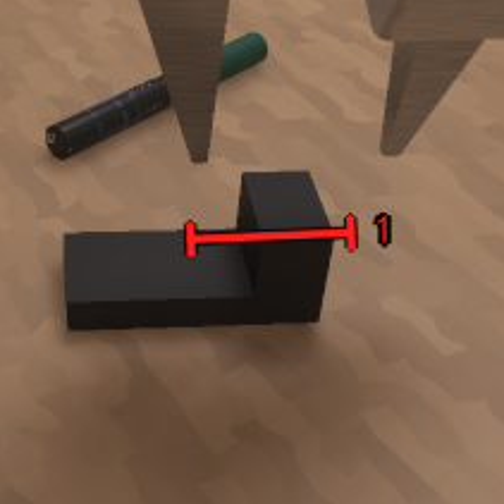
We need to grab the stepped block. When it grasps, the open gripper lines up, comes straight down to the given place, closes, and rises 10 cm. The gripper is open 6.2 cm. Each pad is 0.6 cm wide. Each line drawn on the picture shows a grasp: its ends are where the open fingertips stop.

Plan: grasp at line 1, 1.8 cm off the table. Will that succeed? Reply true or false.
true
